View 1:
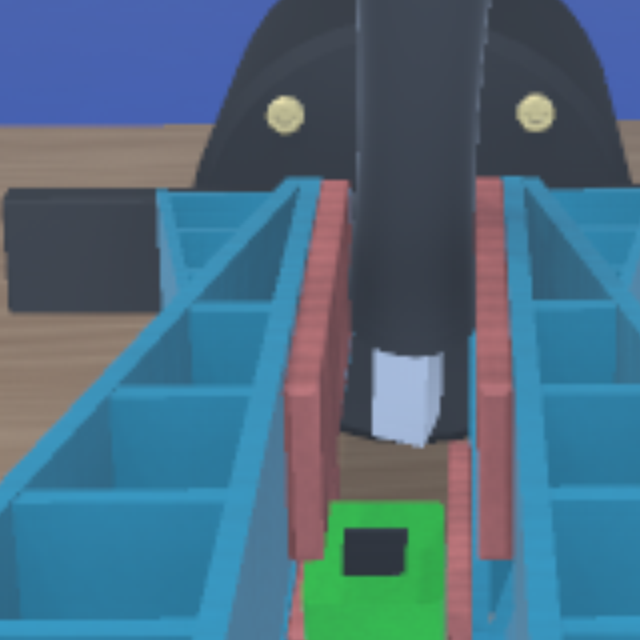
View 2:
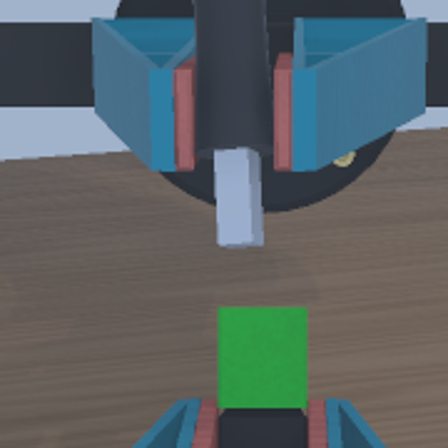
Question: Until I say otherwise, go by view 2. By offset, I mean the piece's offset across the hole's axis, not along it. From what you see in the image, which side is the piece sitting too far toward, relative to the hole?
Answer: The left

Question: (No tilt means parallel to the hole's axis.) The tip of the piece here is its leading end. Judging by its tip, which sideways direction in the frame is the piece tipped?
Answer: Right

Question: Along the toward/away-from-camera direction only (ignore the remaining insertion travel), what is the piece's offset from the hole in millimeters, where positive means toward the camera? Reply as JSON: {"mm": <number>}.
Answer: {"mm": 6.7}

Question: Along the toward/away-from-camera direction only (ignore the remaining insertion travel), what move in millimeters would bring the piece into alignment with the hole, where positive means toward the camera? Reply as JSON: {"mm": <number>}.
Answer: {"mm": -6.7}
